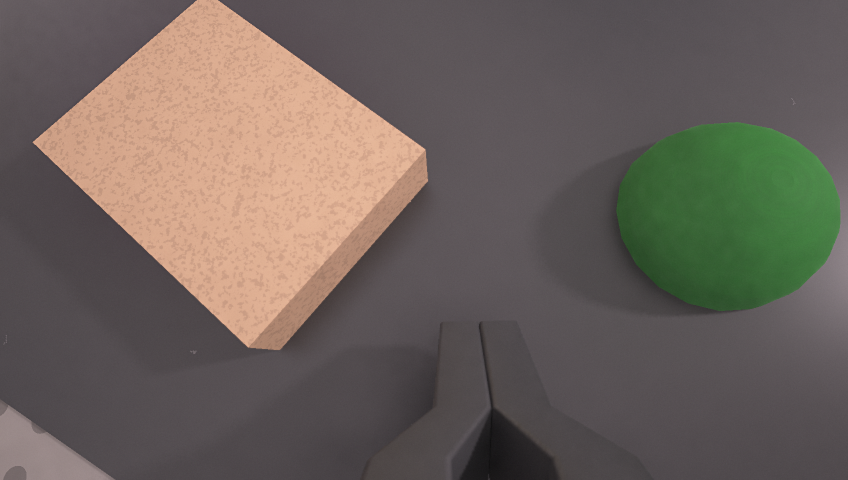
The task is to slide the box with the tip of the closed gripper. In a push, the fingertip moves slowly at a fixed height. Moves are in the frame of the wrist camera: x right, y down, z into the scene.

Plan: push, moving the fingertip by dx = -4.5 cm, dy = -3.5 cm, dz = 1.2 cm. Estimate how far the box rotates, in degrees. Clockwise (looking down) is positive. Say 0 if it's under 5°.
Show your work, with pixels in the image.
The push goes from (478, 356) to (321, 228).
In the image, it goes mostly left.
The center of mass is at (241, 162). Projected to the push's height, it's at (244, 165).
The push's line passes through the center of mass.
Pushing left, through the center of mass, slides it with almost no turn.
Answer: 0
